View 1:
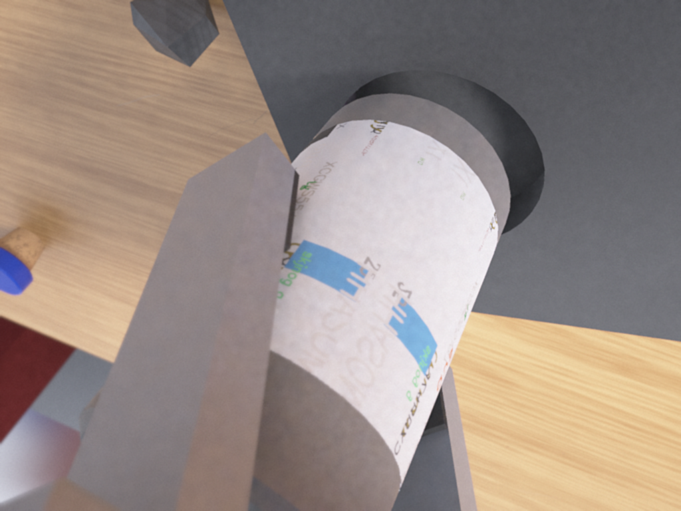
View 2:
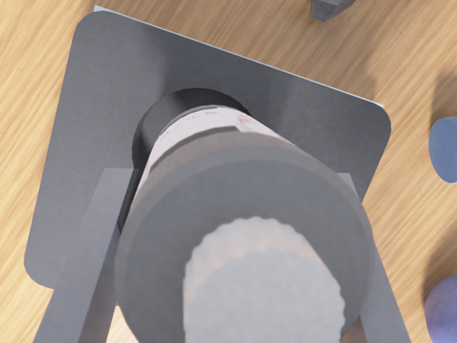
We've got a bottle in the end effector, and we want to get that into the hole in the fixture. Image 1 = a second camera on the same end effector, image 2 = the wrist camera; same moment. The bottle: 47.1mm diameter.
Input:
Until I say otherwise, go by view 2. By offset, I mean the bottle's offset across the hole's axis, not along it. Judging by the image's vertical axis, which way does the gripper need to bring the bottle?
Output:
Up
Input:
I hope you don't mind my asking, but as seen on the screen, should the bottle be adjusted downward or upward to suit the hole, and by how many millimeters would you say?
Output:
Upward, 1.7 mm
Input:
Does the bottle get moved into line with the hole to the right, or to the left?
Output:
left
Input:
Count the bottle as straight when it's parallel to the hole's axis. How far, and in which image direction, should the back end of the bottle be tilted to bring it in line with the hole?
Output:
5° to the left
